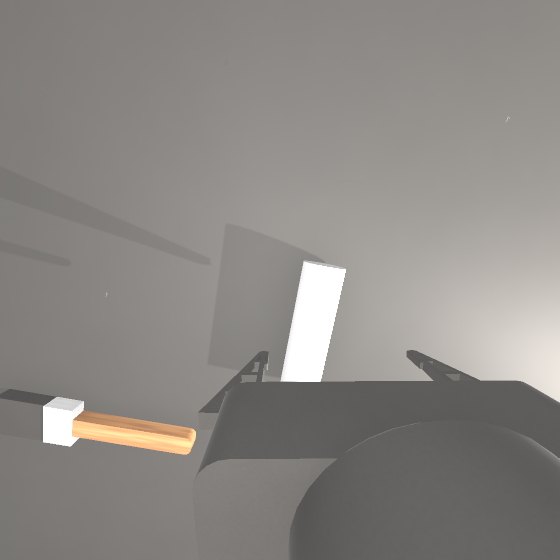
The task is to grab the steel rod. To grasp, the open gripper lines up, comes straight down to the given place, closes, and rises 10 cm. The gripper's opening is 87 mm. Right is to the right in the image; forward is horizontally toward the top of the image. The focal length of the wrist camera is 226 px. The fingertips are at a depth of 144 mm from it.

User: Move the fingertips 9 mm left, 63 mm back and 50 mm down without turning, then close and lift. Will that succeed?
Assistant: No

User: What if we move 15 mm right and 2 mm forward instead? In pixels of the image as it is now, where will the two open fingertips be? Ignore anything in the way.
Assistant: [293, 350] and [430, 349]

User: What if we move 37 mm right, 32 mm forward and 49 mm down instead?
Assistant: [316, 288] and [422, 287]

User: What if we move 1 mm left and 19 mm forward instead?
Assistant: [266, 325] and [406, 324]

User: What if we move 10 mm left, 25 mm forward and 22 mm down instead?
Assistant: [256, 306] and [378, 305]

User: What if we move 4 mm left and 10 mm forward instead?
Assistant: [262, 339] and [401, 338]

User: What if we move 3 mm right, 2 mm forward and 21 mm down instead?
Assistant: [274, 336] and [395, 336]

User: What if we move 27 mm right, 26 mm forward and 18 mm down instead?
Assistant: [308, 306] and [434, 305]
